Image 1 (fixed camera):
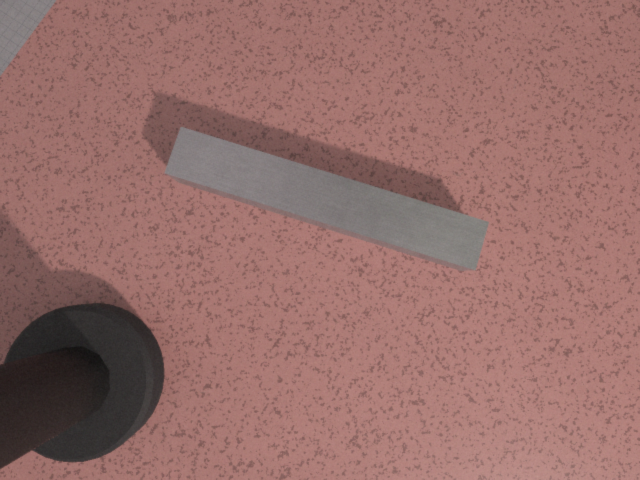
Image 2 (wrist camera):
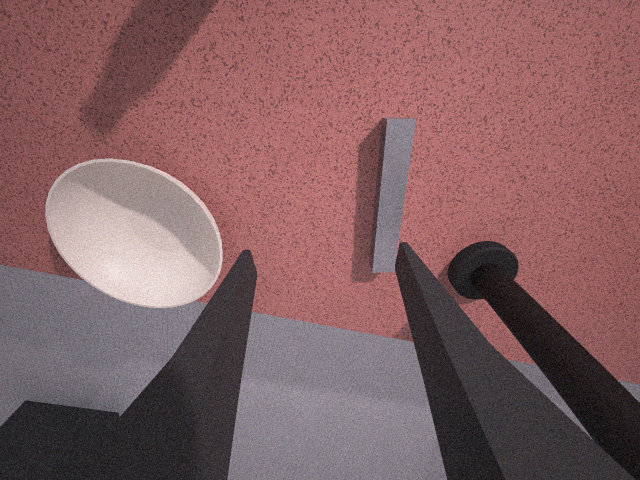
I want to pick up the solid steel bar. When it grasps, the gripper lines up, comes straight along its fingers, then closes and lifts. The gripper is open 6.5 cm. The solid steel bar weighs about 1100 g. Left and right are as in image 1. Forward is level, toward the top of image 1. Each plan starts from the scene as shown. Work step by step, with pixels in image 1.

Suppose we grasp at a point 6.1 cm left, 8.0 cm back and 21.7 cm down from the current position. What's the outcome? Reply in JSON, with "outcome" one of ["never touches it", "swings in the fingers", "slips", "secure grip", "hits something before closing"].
Open fingertips: [332, 275] and [359, 176]
Their height above the table: 0.8 cm
Way in: clear.
The fingers overlap it by 2.0 cm from their tips.
Width at the pads: 3.0 cm
Once gripped, the pads press on it head-on.
Weight: about 1100 g
Center of mass: [325, 201]
The pads can hold that.
Answer: {"outcome": "secure grip"}

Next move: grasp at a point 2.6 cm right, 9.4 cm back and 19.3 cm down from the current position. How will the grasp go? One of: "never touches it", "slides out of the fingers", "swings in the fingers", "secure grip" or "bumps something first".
Open fingertips: [490, 301] and [515, 190]
Their height above the table: 3.2 cm
Way in: clear.
Between the pads: nothing. They close 1.9 cm to the side of it.
Answer: never touches it

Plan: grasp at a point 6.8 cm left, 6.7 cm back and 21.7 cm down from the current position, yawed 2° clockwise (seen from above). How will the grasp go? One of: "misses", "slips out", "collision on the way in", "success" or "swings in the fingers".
Open fingertips: [319, 255] and [350, 157]
Their height above the table: 0.8 cm
Way in: clear.
The fingers overlap it by 2.0 cm from their tips.
Width at the pads: 2.9 cm
Once gripped, the pads press on it head-on.
Weight: about 1100 g
Center of mass: [325, 201]
The pads can hold that.
Answer: success

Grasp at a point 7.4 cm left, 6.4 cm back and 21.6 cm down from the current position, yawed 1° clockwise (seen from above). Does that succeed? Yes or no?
Open fingertips: [311, 250] and [339, 152]
Their height above the table: 0.9 cm
Way in: clear.
The fingers overlap it by 1.9 cm from their tips.
Width at the pads: 2.9 cm
Once gripped, the pads press on it head-on.
Weight: about 1100 g
Center of mass: [325, 201]
The pads can hold that.
Answer: Yes

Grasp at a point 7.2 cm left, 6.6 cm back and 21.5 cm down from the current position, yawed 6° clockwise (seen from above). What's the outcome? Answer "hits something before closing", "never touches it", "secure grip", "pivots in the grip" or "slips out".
Open fingertips: [310, 252] and [346, 156]
Their height above the table: 1.0 cm
Way in: clear.
The fingers overlap it by 1.8 cm from their tips.
Width at the pads: 3.0 cm
Once gripped, the pads press on it head-on.
Weight: about 1100 g
Center of mass: [325, 201]
The pads can hold that.
Answer: secure grip

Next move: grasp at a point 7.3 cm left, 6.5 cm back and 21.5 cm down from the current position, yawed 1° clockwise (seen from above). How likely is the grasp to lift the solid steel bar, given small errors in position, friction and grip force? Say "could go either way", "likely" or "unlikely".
Open fingertips: [313, 252] and [341, 153]
Their height above the table: 1.0 cm
Way in: clear.
The fingers overlap it by 1.8 cm from their tips.
Width at the pads: 3.0 cm
Once gripped, the pads press on it head-on.
Weight: about 1100 g
Center of mass: [325, 201]
The pads can hold that.
Answer: likely
